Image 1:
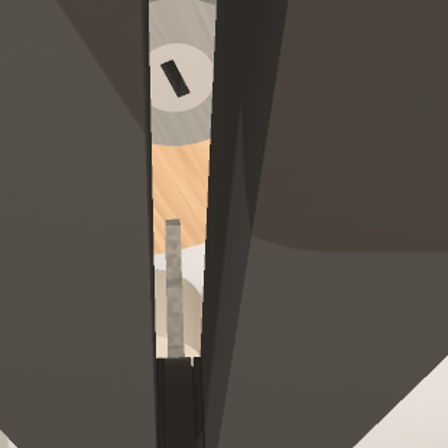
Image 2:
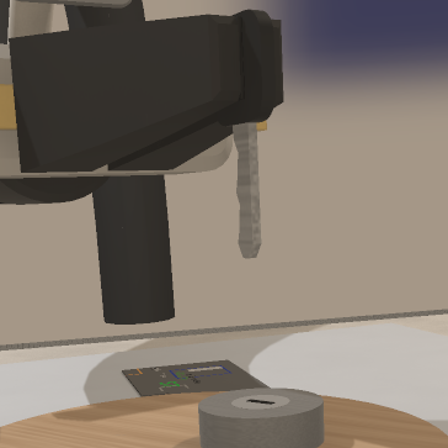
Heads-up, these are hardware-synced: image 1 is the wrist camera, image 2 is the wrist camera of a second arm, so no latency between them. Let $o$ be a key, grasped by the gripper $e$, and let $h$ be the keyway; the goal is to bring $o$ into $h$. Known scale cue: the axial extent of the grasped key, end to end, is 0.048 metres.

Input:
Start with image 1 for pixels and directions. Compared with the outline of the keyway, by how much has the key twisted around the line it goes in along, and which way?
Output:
Clockwise, 25°.
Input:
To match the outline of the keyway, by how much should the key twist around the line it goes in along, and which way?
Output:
Anticlockwise, 25°.
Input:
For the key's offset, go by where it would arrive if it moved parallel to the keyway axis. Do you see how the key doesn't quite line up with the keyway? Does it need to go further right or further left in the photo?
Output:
It needs to go further right.
